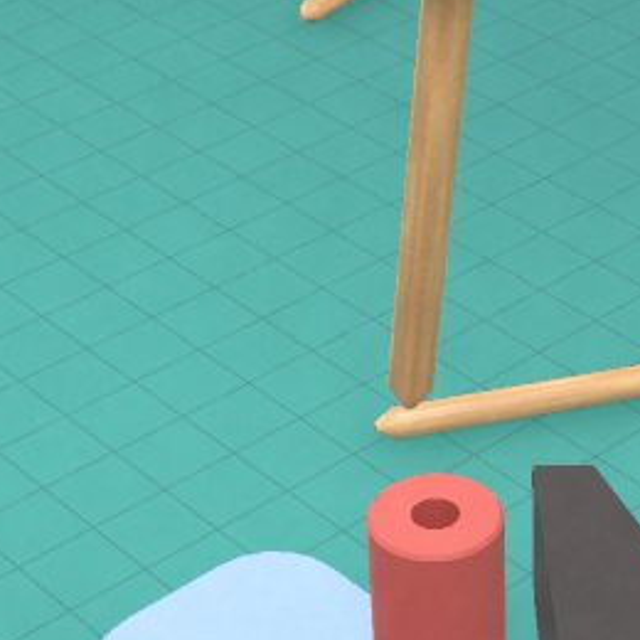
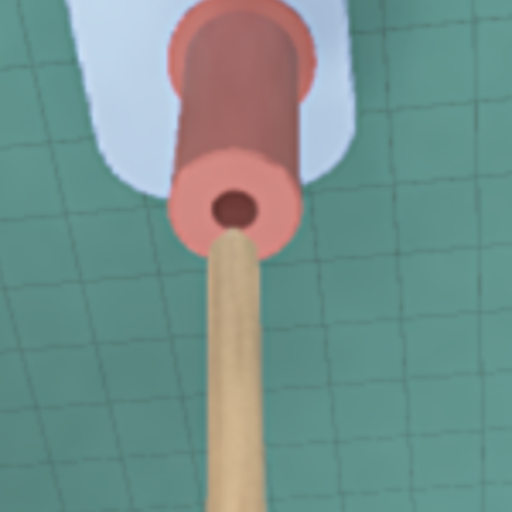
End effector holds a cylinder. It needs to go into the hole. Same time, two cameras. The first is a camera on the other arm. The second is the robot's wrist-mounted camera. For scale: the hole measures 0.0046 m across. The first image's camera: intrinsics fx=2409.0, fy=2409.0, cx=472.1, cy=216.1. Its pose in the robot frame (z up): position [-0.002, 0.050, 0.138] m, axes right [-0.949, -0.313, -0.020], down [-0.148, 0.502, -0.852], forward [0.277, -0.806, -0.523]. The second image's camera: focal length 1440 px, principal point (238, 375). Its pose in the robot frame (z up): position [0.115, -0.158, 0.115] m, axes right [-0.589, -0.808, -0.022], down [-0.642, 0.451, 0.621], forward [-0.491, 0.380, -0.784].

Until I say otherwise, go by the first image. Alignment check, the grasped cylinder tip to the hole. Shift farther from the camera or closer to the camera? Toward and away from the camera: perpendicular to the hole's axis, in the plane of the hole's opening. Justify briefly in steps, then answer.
The first image: tip at (408, 405), hole at (435, 513)
The second image: tip at (233, 233), hole at (234, 210)
Let g be the gap along the axis, d the offset away from the first image's camera, and s the offset to the right in the first image
s ≈ -2.0 mm
In the first image it looks 9.8 mm out along the axis: 0.78 g + 0.62 d = 9.8
In the second image it looks 2.0 mm out along the axis: 0.53 g - 0.73 d + 0.44 s = 2.0
Solving: g = 10.0 mm, d = 3.3 mm
=> closer
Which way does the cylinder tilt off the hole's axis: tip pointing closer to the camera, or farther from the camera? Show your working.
Tip at (408, 405)
30 mm back along its center line: (434, 136)
If it were straight, that would be at (396, 116)
The difference has a component of 17.4 px closer to the camera
At about 5.85 px/mm, that's 17.4 / 5.85 = 3.0 mm
Its tail end leans asin(3.0 / 30) = 6° that way, so its tip points farther from the camera
=> farther
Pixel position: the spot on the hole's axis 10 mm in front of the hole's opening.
(432, 425)
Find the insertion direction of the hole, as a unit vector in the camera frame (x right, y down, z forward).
[0.02, 0.85, 0.52]
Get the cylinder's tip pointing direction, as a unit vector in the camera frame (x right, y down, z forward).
[-0.09, 0.80, 0.60]
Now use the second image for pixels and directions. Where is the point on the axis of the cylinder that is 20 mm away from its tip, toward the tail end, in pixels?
(235, 401)
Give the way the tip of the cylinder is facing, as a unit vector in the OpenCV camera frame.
[-0.01, -0.72, 0.69]
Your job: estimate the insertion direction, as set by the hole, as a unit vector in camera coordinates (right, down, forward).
[0.02, -0.62, 0.78]
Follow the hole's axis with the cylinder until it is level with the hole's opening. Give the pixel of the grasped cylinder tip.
(236, 174)
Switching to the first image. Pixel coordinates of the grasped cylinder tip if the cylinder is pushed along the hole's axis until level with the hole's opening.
(412, 492)
